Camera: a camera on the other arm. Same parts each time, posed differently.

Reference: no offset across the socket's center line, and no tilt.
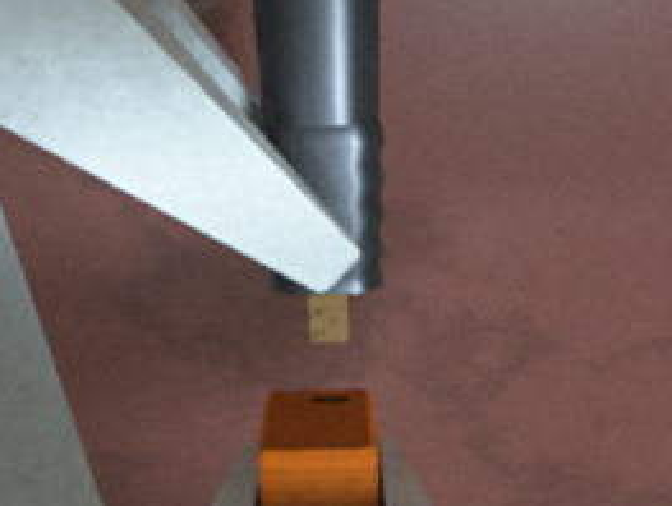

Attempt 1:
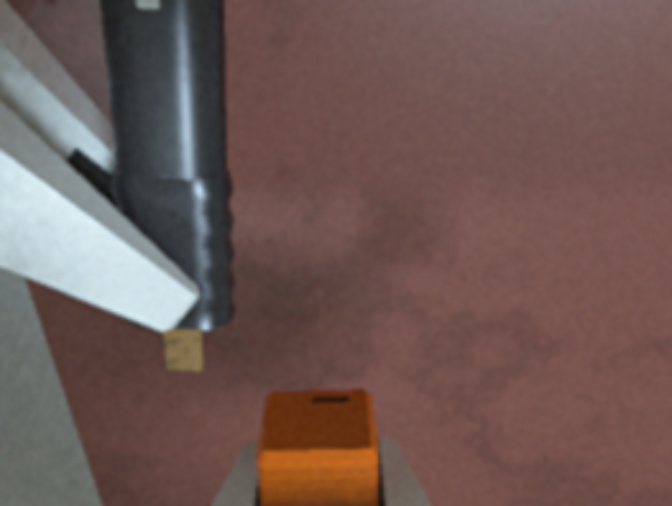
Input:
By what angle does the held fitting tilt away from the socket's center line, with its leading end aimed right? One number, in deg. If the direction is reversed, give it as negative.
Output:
-5
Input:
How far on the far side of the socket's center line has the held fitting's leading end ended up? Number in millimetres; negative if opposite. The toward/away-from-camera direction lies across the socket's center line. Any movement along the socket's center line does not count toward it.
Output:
7.7
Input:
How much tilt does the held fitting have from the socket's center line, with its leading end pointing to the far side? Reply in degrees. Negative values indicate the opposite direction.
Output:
1
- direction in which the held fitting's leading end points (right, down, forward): [-0.05, 0.89, 0.44]

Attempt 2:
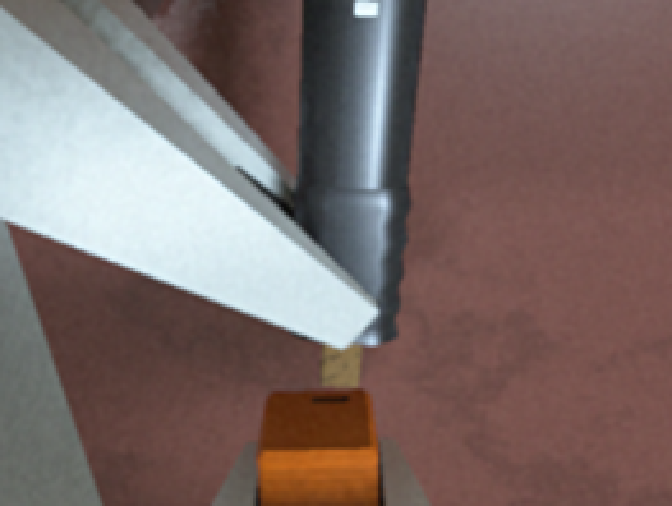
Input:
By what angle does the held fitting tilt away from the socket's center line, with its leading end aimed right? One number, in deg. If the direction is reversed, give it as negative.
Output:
-5
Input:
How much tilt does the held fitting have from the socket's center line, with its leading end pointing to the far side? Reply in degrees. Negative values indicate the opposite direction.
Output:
-2
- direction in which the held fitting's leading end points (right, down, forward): [-0.05, 0.91, 0.41]

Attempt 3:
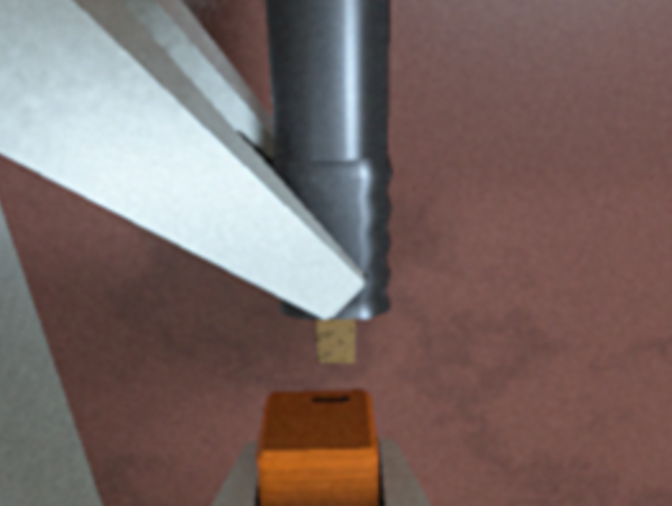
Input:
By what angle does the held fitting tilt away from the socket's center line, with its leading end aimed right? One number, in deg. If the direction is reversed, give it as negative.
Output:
0
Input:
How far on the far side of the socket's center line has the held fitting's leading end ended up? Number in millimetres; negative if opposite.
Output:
1.3
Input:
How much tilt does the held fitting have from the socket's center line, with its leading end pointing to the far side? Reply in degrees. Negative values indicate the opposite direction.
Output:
0
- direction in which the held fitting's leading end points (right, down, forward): [0.03, 0.90, 0.44]

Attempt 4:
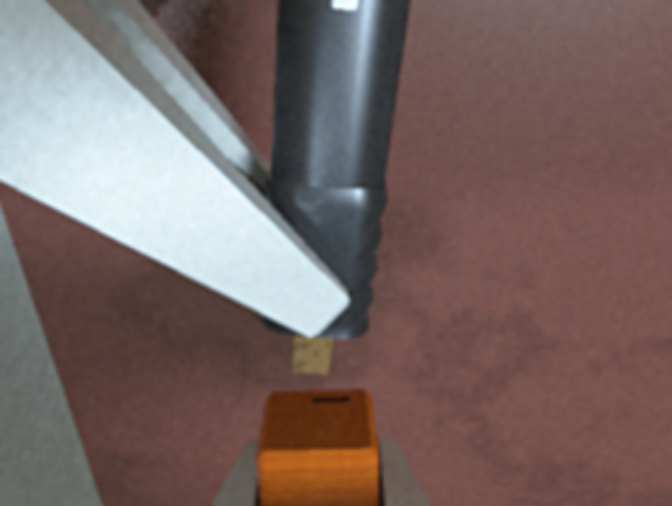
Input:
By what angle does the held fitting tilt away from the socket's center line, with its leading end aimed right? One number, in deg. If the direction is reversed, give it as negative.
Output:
-7
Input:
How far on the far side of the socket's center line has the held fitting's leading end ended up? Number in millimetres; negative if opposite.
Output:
2.0
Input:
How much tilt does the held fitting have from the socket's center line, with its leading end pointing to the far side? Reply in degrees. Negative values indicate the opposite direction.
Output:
6
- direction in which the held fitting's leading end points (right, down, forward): [-0.09, 0.85, 0.52]

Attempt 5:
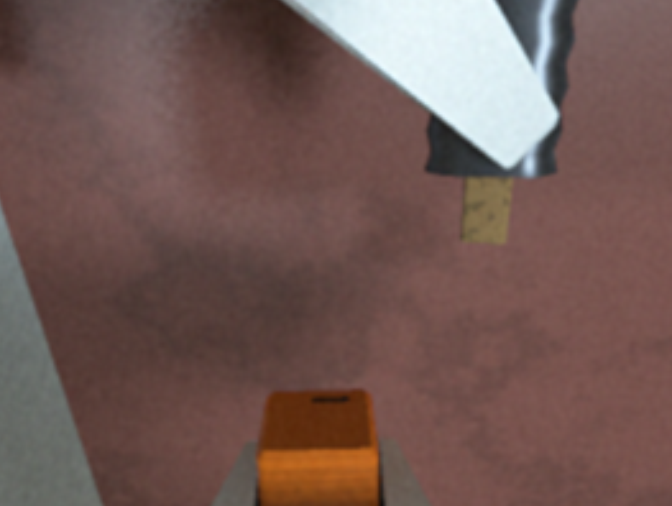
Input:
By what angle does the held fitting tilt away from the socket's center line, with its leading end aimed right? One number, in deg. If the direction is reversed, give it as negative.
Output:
0
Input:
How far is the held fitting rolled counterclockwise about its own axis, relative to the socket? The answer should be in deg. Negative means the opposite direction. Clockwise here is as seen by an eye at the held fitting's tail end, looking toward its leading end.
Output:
-14
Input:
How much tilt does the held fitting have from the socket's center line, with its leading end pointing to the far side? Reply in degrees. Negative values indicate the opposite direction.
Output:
1
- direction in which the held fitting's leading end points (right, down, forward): [0.04, 0.89, 0.46]

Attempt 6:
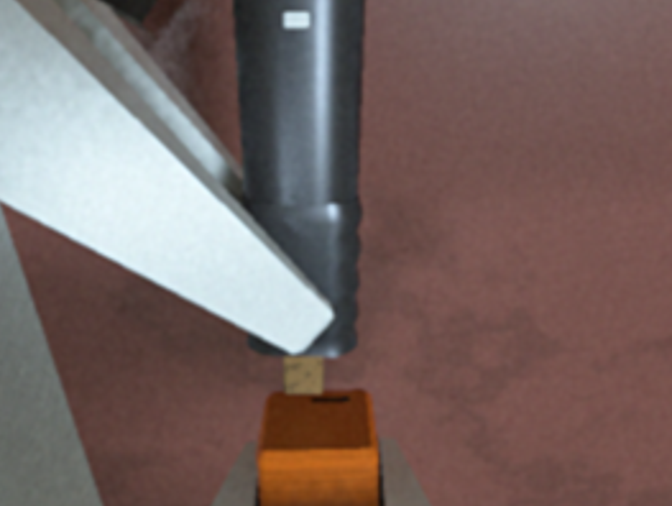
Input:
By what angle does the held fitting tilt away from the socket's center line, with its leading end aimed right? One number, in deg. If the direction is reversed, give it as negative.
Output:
-2
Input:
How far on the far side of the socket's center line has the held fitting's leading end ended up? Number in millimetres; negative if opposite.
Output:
-0.6
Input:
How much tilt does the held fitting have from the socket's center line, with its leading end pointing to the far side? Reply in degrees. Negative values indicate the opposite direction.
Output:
3
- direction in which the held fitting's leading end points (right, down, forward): [-0.01, 0.87, 0.49]

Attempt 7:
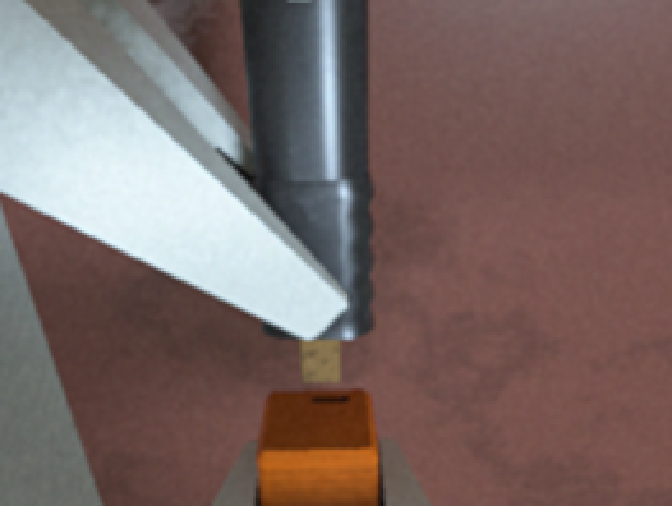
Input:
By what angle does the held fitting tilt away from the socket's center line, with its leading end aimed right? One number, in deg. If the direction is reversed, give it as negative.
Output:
0
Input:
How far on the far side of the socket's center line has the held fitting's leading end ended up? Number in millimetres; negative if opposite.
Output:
-1.4
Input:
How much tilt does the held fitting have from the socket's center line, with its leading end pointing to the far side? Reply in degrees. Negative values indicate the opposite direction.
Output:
0
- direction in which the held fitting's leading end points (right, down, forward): [0.04, 0.90, 0.44]
